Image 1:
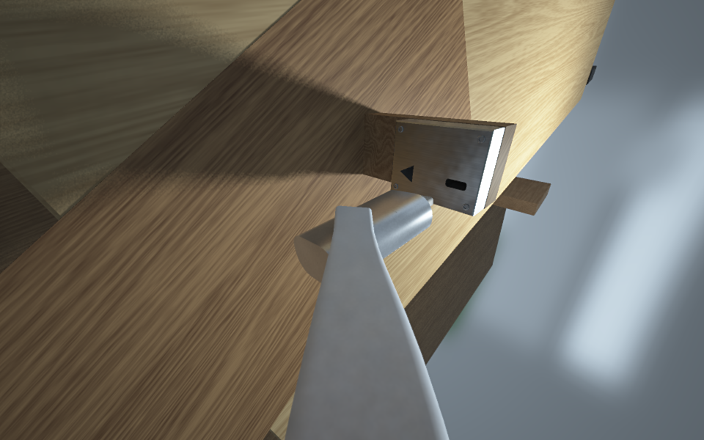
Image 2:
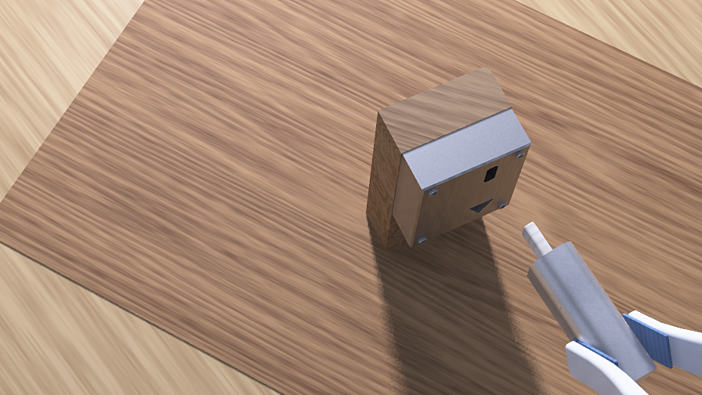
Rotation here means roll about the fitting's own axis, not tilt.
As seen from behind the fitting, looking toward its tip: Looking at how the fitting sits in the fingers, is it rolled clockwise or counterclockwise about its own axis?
Counterclockwise
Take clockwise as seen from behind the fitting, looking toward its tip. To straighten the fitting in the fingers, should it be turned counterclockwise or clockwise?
Clockwise
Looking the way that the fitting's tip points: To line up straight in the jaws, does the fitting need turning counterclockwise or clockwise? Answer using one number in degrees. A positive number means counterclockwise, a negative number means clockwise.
-17.5
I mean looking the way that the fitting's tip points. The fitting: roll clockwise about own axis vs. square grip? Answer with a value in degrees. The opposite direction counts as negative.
-17.5
